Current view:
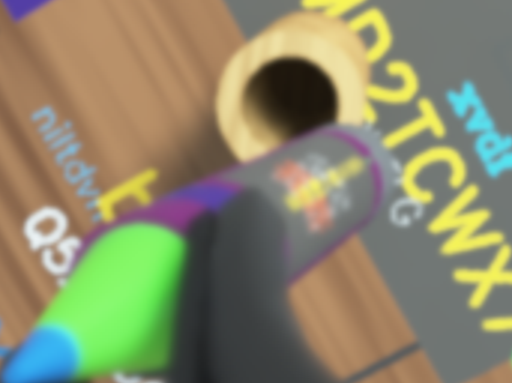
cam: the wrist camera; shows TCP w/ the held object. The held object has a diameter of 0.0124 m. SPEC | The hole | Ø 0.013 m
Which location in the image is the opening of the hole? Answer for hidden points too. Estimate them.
[290, 105]
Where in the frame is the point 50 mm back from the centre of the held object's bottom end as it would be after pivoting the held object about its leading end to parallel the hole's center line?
[328, 262]
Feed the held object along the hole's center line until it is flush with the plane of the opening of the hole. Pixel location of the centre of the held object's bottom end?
[350, 151]
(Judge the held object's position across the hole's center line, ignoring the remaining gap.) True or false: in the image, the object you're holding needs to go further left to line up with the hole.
True
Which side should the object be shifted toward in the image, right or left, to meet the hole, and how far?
Left, 7.9 mm
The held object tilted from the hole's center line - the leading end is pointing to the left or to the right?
right
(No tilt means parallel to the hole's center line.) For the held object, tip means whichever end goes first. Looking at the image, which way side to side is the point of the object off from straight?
Right
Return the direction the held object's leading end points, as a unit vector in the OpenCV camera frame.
[0.25, -0.22, 0.94]
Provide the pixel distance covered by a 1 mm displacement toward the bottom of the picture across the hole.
7.7
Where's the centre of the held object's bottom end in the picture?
[346, 174]
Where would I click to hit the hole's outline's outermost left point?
[240, 105]
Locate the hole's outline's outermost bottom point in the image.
[290, 155]
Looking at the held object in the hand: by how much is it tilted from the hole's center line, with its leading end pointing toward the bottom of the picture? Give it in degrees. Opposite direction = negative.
2
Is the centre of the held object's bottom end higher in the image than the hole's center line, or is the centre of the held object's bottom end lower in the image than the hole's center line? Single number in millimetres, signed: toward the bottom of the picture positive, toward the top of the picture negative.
5.9
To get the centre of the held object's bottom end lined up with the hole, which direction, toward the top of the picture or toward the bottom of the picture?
up
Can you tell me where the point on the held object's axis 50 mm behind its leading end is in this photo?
[233, 243]
